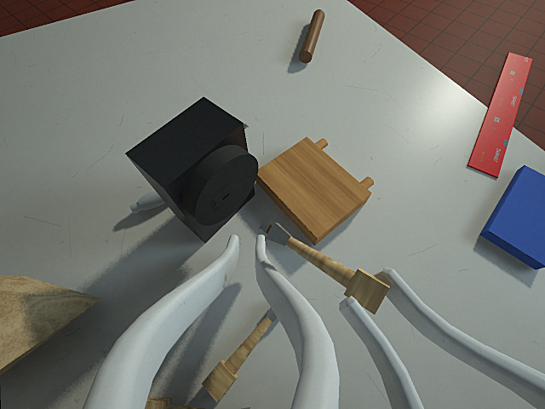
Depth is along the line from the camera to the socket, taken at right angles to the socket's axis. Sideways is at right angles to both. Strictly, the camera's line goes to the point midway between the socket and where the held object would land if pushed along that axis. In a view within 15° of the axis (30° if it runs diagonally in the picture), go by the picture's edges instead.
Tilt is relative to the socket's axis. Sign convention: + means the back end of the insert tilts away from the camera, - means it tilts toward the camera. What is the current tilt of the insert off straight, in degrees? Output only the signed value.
-8

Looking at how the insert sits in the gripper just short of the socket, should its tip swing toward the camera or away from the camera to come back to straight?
Its tip should swing 8° toward the camera.

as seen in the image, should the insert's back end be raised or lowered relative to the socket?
it should be lowered.

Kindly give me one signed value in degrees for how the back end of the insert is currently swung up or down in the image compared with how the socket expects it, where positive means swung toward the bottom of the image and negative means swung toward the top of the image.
-6°

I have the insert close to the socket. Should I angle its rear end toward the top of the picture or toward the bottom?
Bottom
